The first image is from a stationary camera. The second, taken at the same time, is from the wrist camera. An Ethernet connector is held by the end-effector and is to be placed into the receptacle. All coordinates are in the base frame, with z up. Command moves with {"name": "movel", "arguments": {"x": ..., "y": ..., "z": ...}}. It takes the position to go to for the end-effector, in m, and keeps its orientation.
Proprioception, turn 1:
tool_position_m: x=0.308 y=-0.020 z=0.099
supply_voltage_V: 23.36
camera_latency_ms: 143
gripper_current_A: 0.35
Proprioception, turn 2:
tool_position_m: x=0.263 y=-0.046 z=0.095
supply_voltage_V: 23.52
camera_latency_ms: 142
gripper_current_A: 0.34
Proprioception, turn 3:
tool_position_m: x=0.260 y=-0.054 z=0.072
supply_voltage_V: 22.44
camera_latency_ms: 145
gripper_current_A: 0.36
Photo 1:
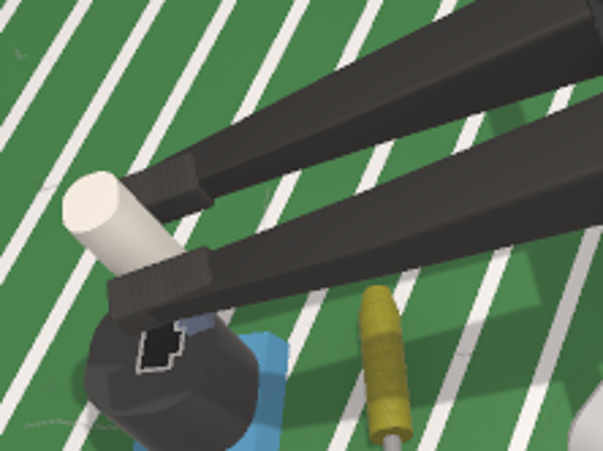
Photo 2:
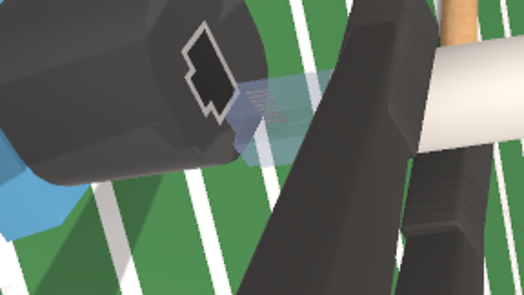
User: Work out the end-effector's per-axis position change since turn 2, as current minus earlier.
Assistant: x=-0.003 y=-0.008 z=-0.023
